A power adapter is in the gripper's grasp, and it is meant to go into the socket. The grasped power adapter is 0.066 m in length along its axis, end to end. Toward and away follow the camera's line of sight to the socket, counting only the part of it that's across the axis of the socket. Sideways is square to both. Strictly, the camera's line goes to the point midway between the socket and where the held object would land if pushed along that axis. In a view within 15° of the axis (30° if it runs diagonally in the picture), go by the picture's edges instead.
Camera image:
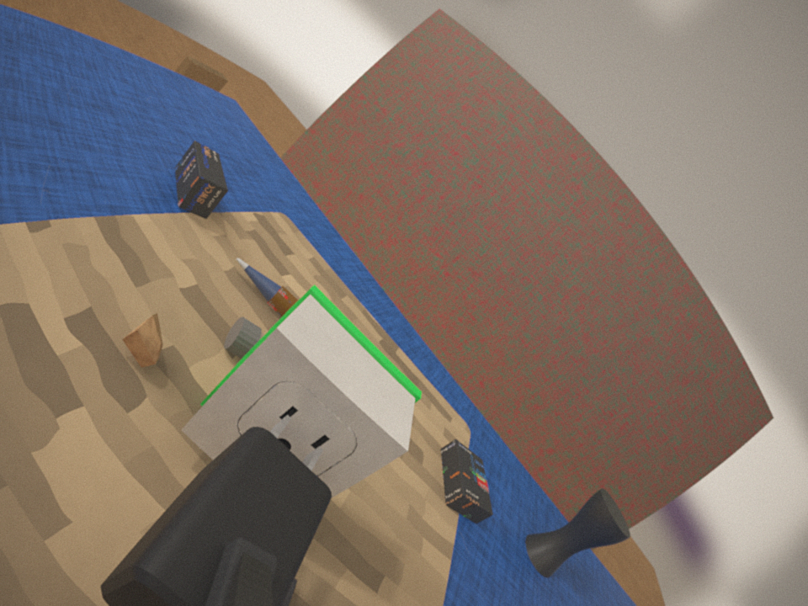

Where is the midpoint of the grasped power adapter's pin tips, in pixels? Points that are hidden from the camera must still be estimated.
(289, 444)
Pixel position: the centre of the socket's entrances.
(294, 436)
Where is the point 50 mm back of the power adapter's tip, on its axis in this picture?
(201, 572)
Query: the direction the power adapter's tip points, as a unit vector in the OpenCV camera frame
[0.15, -0.28, 0.95]
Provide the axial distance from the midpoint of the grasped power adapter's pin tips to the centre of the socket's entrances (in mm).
4.4 mm
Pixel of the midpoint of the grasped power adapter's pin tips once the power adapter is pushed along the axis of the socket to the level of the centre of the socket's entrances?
(293, 435)
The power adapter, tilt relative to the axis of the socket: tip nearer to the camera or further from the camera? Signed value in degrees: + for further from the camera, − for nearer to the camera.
1
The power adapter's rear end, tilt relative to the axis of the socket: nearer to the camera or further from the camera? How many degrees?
Nearer, 1 deg
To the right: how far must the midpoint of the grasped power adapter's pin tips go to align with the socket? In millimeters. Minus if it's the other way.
0.1
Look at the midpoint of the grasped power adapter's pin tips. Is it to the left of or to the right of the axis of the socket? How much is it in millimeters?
Left, 0.1 mm
